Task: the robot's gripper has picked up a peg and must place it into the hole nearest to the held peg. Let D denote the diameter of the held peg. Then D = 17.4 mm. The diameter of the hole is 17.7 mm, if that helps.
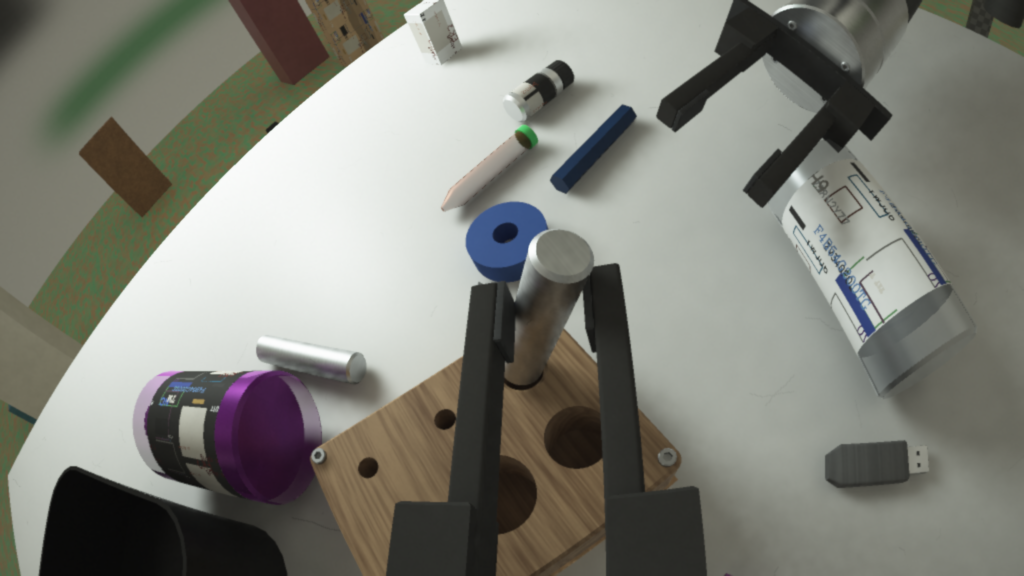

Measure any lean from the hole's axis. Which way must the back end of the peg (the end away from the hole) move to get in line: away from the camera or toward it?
Away from the camera

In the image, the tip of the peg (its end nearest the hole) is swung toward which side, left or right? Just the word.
left

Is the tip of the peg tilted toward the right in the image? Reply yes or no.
no
